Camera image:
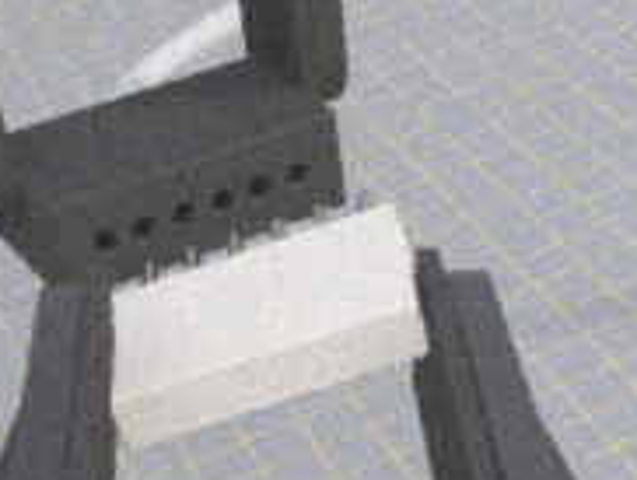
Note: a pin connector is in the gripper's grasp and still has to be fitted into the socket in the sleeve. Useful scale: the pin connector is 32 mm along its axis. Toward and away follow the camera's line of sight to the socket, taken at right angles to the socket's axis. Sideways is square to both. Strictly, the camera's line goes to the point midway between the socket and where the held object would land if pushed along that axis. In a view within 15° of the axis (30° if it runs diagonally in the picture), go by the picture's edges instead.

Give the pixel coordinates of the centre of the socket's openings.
x=203, y=207
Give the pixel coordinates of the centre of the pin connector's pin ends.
x=256, y=233
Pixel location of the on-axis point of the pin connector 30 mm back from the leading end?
x=268, y=369
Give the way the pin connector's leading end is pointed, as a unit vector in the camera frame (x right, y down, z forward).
[-0.04, -0.48, 0.88]
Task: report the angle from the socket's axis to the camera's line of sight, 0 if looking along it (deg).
33°
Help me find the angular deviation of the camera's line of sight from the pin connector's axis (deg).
26°
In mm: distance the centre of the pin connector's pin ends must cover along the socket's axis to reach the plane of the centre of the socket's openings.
15 mm
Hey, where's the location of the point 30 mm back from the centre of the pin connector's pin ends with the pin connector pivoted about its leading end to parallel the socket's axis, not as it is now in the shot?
x=394, y=343
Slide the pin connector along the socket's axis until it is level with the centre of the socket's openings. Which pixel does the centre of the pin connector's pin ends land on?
x=201, y=189
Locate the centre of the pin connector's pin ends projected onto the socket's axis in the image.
x=259, y=253
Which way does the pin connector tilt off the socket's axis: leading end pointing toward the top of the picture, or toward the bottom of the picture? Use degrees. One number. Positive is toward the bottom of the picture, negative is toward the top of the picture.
-19
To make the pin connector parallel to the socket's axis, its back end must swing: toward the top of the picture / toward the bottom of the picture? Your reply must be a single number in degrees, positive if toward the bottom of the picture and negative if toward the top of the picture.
-19
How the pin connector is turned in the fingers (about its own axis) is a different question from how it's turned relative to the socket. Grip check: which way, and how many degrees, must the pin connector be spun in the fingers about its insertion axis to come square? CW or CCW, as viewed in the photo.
CW 18°
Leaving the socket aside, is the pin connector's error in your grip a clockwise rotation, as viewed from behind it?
No
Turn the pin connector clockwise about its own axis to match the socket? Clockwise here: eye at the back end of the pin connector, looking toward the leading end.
yes
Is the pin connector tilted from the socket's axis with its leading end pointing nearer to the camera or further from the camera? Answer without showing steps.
further
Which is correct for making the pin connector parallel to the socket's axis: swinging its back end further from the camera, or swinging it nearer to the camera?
further
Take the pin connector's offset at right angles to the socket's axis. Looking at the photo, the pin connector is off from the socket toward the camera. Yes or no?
Yes
